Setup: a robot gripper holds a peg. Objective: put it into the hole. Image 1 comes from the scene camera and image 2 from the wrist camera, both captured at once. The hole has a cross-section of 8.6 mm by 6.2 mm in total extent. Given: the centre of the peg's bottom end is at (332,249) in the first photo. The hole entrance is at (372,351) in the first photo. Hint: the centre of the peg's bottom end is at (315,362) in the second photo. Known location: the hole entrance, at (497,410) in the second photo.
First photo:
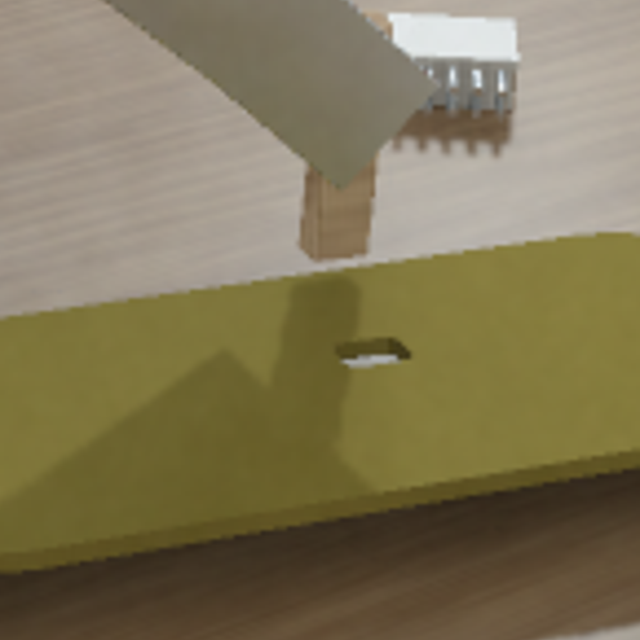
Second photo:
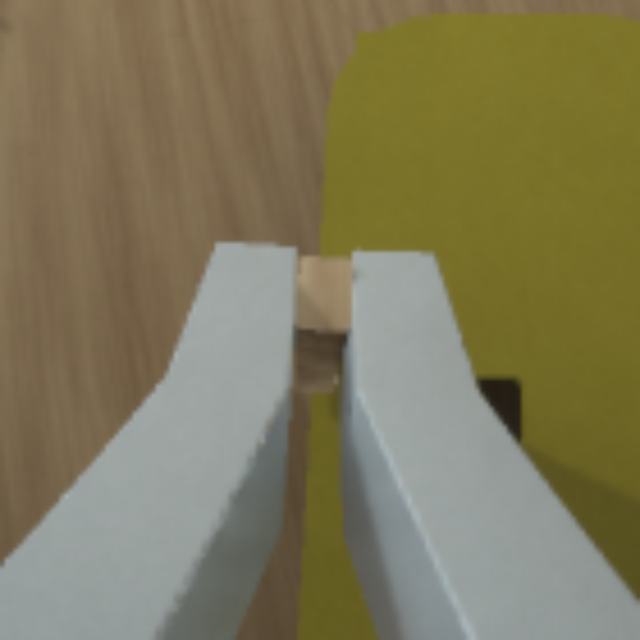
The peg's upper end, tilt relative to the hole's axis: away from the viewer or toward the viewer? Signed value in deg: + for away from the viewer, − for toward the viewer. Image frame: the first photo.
-2
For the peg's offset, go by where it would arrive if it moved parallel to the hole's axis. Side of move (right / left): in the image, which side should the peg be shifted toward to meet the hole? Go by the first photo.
Right
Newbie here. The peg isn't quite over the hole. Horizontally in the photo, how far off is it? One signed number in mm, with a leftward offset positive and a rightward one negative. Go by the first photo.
+5.6 mm
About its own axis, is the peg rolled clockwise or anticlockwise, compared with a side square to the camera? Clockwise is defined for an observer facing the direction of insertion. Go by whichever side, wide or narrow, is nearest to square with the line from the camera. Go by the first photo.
Anticlockwise
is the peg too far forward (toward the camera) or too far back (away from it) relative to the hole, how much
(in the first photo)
too far back, 21.4 mm
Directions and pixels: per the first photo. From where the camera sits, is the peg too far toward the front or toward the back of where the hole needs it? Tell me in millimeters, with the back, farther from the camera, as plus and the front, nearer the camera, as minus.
+21.4 mm
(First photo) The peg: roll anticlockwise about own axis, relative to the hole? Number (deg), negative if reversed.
0
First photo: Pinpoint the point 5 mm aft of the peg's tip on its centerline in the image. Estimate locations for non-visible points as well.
(336,213)
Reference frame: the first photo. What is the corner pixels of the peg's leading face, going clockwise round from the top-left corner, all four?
(296,244), (351,236), (369,255), (314,262)
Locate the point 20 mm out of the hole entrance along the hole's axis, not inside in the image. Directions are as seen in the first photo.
(385,197)
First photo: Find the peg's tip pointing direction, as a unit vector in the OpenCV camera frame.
[-0.05, 0.88, 0.47]
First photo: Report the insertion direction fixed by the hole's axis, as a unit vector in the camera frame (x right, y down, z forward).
[-0.03, 0.90, 0.44]
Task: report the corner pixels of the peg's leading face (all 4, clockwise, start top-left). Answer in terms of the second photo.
(294,331), (338,334), (335,393), (290,391)
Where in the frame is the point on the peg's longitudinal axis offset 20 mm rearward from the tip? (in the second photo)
(320,321)
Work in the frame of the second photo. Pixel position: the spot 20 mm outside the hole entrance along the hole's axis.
(520,377)
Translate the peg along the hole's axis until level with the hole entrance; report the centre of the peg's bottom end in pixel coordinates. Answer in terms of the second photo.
(315,367)
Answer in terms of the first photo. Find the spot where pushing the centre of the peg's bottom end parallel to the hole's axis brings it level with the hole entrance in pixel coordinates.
(331,270)
